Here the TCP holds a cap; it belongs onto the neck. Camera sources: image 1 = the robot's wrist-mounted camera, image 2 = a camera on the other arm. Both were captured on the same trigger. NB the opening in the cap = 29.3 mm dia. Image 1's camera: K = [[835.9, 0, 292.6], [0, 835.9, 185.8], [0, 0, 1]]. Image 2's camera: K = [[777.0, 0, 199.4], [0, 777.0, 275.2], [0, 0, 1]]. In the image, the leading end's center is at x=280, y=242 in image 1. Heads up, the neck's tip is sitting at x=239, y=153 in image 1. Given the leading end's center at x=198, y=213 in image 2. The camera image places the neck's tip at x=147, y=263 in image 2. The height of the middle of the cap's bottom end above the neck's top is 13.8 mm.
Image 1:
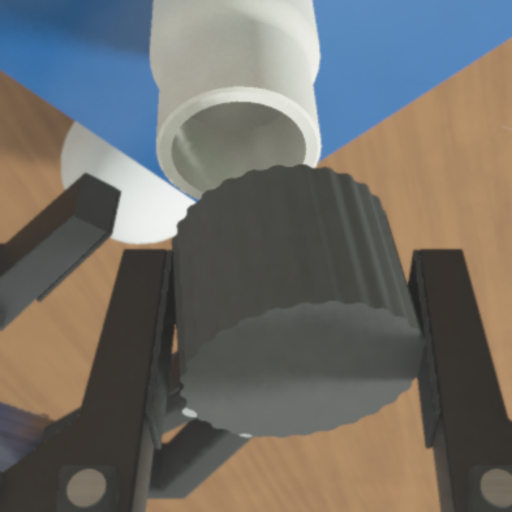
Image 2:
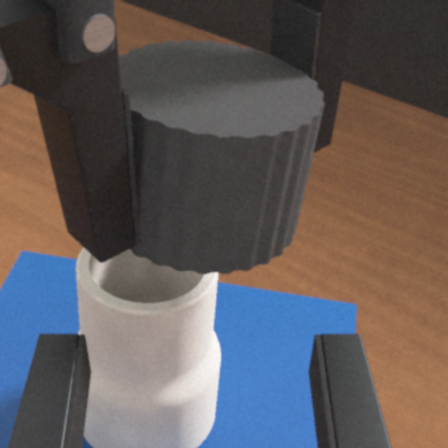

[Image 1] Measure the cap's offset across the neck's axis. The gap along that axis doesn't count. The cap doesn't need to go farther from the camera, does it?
No, it doesn't.

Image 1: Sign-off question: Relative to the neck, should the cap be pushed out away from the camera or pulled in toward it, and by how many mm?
In toward the camera, 7.3 mm

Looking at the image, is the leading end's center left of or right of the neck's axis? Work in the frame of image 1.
right

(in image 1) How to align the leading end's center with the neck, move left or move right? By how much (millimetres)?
left, 5.9 mm

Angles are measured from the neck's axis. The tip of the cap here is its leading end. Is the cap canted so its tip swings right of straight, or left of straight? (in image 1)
Left

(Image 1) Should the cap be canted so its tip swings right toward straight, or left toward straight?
Right
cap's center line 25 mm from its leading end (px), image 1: x=304, y=375
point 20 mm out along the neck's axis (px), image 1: x=243, y=244
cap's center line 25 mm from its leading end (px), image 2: x=215, y=84
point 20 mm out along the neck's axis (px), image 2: x=148, y=176
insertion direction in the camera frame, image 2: [-0.05, 0.75, 0.66]
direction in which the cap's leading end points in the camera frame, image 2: [-0.11, 0.78, 0.62]
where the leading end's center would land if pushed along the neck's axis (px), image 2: x=195, y=271
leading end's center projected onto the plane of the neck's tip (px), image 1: x=275, y=181

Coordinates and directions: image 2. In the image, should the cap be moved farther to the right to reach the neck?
No

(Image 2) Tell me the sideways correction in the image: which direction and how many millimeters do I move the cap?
Left, 9.2 mm
